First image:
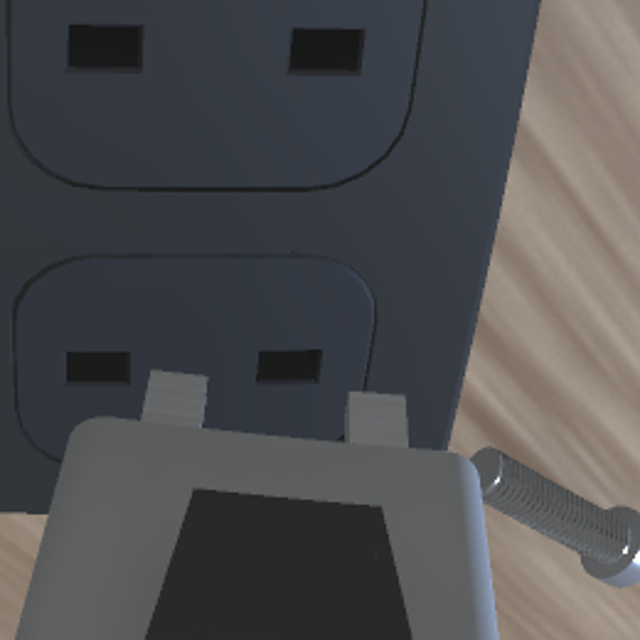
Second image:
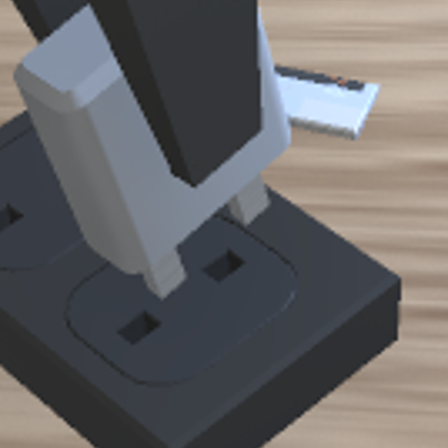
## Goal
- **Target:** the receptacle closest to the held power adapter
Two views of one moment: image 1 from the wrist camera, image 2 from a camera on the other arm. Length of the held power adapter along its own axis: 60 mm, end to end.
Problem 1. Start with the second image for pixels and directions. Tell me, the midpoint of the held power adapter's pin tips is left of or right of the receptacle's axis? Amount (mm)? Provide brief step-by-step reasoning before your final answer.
Tip at [210, 248], receptacle at [180, 296]
Gap along the axis ≈ 5.7 mm
Pushed straight in, it lands at [211, 269]
Its miss has a component of 32.9 px right
Scale that way ≈ 5.22 px/mm
Offset = 32.9 / 5.22 = 6.3 mm
=> Right, 6.3 mm

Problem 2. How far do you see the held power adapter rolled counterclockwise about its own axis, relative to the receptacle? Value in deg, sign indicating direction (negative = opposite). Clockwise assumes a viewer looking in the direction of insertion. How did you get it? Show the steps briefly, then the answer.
Across its tip, its midline runs from [156, 295] to [263, 201]
Matched to the receptacle, that would run from [157, 296] to [262, 200]
So it's rolled about 1° clockwise
=> -1

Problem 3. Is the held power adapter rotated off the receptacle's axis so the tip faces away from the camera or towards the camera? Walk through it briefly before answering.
Tip at [210, 248]
10 mm back along its center line: [198, 213]
If it were straight, that would be at [207, 209]
The difference has a component of 2.2 px towards the camera
At about 3.83 px/mm, that's 2.2 / 3.83 = 0.6 mm
Its back end leans asin(0.6 / 10) = 3° that way, so its tip points away from the camera
=> Away

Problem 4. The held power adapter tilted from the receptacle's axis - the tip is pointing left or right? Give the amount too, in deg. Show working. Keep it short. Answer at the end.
Tip at [210, 248]
10 mm back along its center line: [198, 213]
If it were straight, that would be at [207, 209]
The difference has a component of 9.6 px left
At about 5.42 px/mm, that's 9.6 / 5.42 = 1.8 mm
Its back end leans asin(1.8 / 10) = 10° that way, so its tip points right
=> Right, 10°

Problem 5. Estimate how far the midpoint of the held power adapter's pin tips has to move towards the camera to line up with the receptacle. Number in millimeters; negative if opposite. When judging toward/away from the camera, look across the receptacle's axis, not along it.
6.4

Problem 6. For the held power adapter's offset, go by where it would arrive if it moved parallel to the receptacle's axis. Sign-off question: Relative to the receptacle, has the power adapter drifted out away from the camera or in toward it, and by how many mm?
Out away from the camera, 6.4 mm
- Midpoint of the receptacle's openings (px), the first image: [192, 369]
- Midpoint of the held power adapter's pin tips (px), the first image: [276, 395]
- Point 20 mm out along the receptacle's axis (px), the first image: [207, 494]
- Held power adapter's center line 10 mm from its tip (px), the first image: [272, 452]
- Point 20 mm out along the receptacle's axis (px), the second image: [173, 220]
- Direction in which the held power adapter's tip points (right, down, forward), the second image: [0.24, 0.51, 0.82]
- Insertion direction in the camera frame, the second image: [0.07, 0.58, 0.81]
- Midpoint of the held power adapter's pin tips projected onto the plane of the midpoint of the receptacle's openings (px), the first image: [270, 362]

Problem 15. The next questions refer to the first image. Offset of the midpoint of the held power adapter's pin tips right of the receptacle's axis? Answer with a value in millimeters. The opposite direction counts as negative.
8.9

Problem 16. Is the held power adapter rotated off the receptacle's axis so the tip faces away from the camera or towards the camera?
Away
